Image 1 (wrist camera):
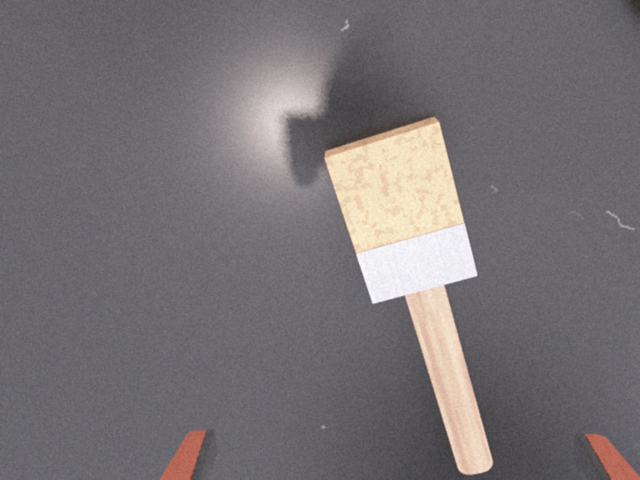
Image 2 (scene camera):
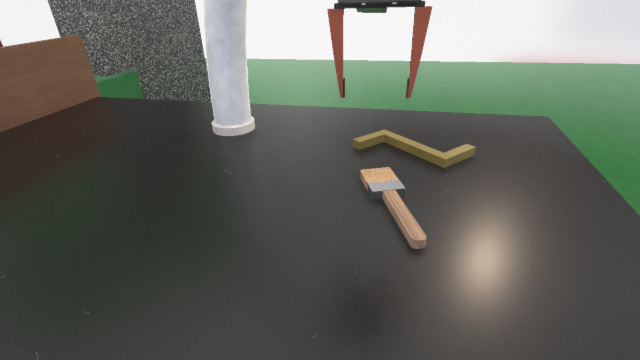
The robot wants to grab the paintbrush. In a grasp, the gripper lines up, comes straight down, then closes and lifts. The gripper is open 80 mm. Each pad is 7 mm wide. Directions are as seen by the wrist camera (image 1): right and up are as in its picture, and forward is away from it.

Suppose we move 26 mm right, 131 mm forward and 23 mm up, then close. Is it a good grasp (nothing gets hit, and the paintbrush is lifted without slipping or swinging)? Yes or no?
Yes

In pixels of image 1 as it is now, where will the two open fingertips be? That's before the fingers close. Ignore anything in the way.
(325, 288) and (498, 288)

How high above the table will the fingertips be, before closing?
6 mm
